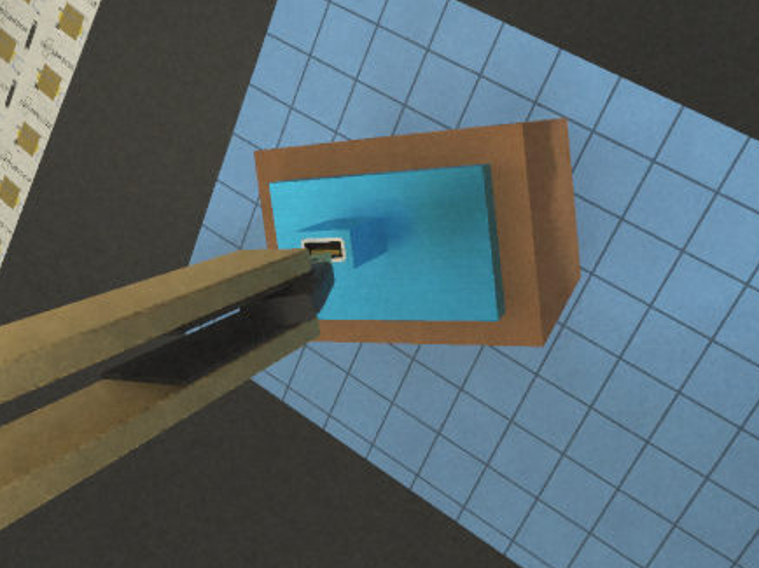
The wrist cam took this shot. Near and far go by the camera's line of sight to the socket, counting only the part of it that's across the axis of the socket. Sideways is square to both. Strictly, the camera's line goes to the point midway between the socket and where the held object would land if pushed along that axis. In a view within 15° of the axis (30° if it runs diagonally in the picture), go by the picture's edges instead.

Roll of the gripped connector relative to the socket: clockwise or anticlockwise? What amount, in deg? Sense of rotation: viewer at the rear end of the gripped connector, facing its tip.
0 deg

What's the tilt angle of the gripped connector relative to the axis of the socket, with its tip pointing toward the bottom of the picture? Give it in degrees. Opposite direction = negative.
-12

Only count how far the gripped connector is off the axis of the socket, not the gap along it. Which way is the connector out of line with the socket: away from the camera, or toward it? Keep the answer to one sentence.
It is out of line toward the camera.

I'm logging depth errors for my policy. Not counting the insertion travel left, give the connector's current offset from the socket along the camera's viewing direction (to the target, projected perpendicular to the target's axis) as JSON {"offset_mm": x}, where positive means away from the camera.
{"offset_mm": -2.3}

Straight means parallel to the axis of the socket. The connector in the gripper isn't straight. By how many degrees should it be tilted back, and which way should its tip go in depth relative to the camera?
19°, tip toward the camera

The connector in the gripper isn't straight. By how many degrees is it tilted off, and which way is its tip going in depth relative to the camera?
19°, tip away from the camera

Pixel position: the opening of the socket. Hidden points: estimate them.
(323, 250)

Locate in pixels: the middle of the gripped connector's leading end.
(310, 262)

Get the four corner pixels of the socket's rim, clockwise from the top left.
(304, 242), (340, 241), (342, 257), (306, 259)

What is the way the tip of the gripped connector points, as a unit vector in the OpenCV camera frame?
[-0.07, -0.19, 0.98]

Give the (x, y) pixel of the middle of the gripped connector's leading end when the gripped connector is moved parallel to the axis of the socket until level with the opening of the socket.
(331, 253)

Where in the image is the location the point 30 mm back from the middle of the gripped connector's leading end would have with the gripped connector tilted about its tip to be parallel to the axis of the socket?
(233, 295)
